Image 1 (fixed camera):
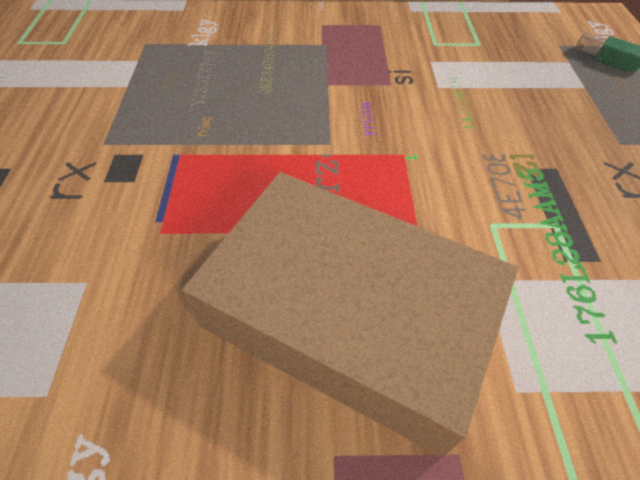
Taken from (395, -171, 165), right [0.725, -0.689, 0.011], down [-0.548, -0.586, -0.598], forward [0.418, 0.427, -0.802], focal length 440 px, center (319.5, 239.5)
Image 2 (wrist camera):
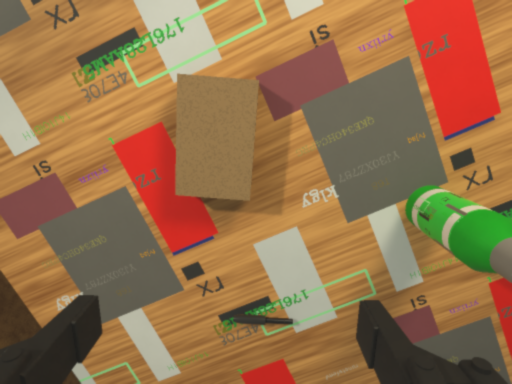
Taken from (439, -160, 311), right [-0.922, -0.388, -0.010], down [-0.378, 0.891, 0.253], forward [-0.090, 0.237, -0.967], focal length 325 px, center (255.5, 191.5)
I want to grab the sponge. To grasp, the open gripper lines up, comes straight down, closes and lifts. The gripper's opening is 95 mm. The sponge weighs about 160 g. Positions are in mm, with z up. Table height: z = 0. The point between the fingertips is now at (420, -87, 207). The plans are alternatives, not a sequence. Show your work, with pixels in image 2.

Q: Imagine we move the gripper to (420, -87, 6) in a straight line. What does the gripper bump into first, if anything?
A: Path of the gripper's tip: (228, 316) to (247, 187)
Height above the table: 207 mm to 6 mm
After 178 mm, a finger hits the sponge at (193, 184).
Answer: The sponge

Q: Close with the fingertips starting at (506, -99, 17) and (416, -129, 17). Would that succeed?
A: Open fingertips: (164, 141) and (269, 150)
Their height above the table: 17 mm
Way in: clear.
The fingers overlap it by 12 mm from their tips.
Width at the pads: 67 mm
Once gripped, the pads press on it head-on.
Weight: about 160 g
Center of mass: (217, 138), 7 mm horizontally from the middle of where it's gripped
The pads can hold that.
Answer: Yes.

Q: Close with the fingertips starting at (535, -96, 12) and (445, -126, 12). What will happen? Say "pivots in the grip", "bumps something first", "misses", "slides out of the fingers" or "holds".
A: Open fingertips: (134, 131) and (238, 139)
Their height above the table: 12 mm
Way in: a finger hits the sponge at (238, 132).
Answer: bumps something first

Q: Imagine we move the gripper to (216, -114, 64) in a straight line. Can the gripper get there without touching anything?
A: Path of the gripper's tip: (228, 316) to (484, 267)
Height above the table: 207 mm to 64 mm
After 139 mm, a finger hits the bottle at (511, 273).
Answer: No

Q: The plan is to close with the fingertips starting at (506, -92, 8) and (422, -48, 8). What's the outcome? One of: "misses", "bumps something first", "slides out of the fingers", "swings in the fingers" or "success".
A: Open fingertips: (164, 147) and (230, 221)
Their height above the table: 8 mm
Way in: clear.
The fingers overlap it by 21 mm from their tips.
They meet a corner or a slope.
That's too steep for friction to hold.
Answer: slides out of the fingers

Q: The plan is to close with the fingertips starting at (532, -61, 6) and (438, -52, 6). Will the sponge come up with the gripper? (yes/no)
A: Open fingertips: (128, 167) and (217, 211)
Their height above the table: 6 mm
Way in: clear.
The fingers overlap it by 23 mm from their tips.
They meet a corner or a slope.
That's too steep for friction to hold.
Answer: no
